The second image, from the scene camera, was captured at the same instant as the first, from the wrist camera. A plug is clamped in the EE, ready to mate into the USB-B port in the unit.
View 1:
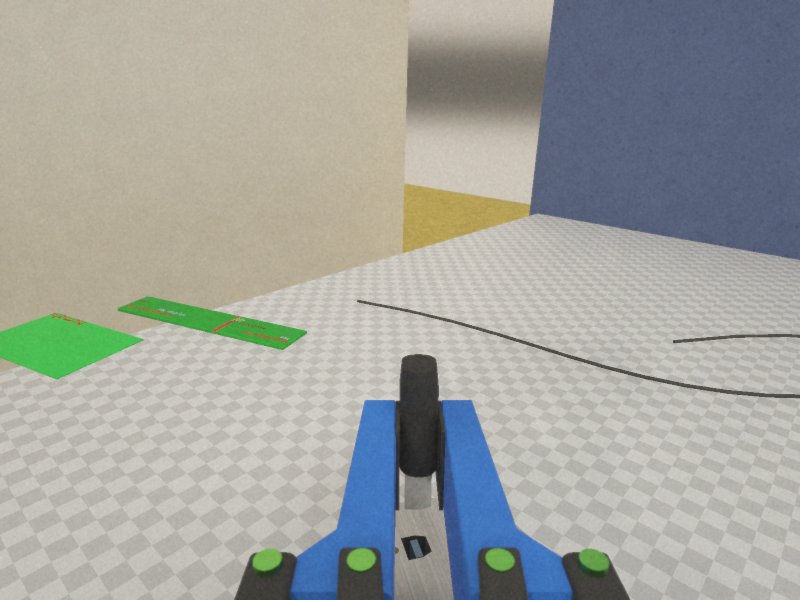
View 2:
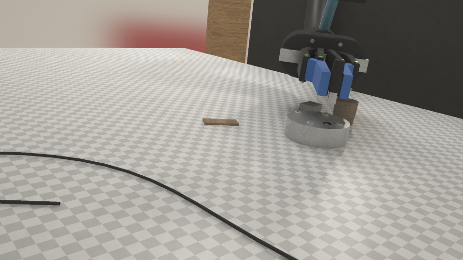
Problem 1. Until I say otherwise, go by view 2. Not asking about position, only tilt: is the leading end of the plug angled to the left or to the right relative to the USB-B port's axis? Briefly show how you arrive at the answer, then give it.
Leading end at (330, 103)
30 mm back along its center line: (337, 72)
If it were straight, that would be at (336, 72)
The difference has a component of 1.1 px to the right
At about 1.09 px/mm, that's 1.1 / 1.09 = 1.0 mm
Its upper end leans asin(1.0 / 30) = 2° that way, so its leading end points to the left
=> left
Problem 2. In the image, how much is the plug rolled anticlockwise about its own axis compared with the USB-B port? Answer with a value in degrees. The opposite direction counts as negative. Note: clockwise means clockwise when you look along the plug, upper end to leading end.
-16
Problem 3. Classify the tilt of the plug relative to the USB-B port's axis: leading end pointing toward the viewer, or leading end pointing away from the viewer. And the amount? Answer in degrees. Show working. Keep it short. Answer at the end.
If it were straight, the plug would be seen about 78° from end-on
It's seen about 74° from end-on
Its upper end leans 78 - 74 = 4° toward the viewer, so its leading end points away from the viewer
=> 4° away
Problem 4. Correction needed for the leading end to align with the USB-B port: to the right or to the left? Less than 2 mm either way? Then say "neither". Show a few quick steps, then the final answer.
Leading end at (330, 103), USB-B port at (327, 123)
Gap along the axis ≈ 19.8 mm
Pushed straight in, it lands at (327, 122)
Its miss has a component of 0.1 px to the right
Scale that way ≈ 1.05 px/mm
Offset = 0.1 / 1.05 = 0.1 mm
=> neither
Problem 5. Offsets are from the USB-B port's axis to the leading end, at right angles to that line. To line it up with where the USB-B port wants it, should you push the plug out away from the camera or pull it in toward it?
Pull in
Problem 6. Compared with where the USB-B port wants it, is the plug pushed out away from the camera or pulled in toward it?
Pushed out
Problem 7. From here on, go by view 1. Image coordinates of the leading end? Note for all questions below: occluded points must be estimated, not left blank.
(417, 500)
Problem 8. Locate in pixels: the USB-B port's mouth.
(416, 546)
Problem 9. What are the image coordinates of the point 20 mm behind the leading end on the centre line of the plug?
(418, 438)
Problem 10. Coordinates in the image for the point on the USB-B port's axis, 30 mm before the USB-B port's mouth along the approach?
(420, 464)
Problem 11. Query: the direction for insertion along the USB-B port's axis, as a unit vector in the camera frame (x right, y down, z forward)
[-0.02, 0.93, 0.37]
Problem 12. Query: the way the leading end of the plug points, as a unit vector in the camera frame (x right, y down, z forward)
[0.00, 0.95, 0.30]
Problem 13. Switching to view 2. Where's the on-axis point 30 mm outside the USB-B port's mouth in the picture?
(332, 93)
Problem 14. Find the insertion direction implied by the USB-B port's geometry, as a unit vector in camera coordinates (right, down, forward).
[-0.10, 0.95, 0.29]
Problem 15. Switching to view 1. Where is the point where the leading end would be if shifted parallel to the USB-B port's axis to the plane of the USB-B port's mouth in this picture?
(415, 553)
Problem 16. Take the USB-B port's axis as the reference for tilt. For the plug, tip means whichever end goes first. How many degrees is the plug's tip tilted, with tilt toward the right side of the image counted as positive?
2°
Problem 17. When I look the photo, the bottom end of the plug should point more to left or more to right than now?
left
